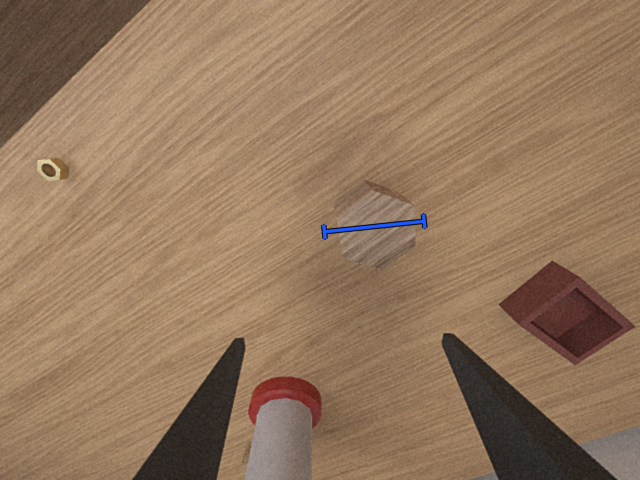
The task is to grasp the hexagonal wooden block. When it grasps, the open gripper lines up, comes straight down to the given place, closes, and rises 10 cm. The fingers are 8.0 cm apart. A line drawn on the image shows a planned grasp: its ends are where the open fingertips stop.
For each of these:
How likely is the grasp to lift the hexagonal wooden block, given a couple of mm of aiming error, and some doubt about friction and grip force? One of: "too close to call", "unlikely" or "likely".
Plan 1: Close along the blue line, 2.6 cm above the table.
likely
